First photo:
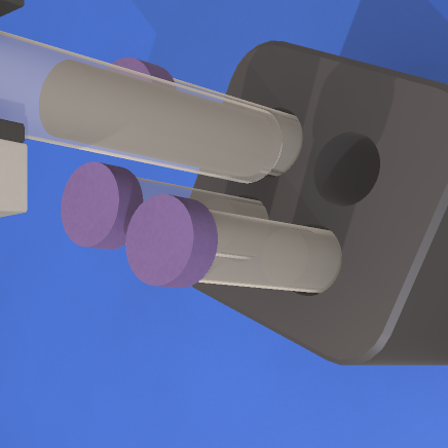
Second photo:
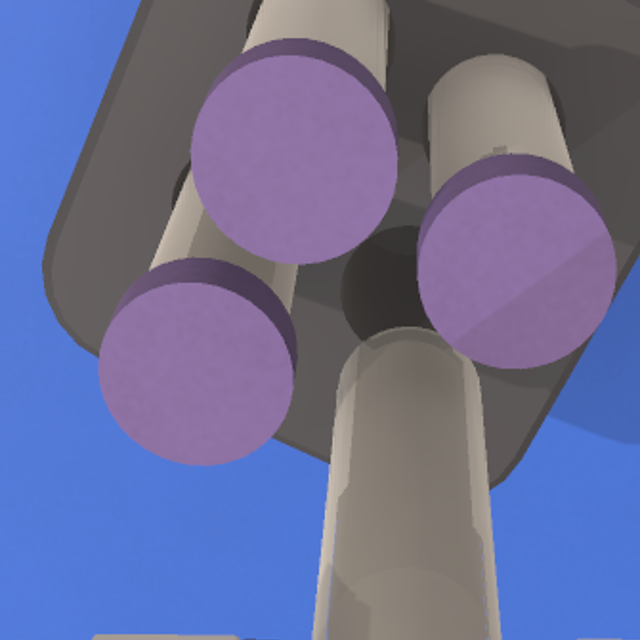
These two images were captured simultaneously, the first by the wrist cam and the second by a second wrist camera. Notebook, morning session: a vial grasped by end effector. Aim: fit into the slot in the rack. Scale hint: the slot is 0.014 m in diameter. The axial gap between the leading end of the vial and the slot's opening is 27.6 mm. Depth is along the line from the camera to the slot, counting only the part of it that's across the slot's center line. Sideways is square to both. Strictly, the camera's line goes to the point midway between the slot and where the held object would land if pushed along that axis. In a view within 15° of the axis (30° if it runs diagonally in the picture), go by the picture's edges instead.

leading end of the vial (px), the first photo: (254,146)
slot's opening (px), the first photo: (346,169)
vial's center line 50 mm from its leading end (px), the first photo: (26,89)
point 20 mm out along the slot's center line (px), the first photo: (283,153)
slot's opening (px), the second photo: (409,294)
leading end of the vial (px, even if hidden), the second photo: (409,390)
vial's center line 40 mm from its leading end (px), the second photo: (407,613)
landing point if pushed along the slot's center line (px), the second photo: (409,287)
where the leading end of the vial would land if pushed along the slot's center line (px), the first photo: (343,169)
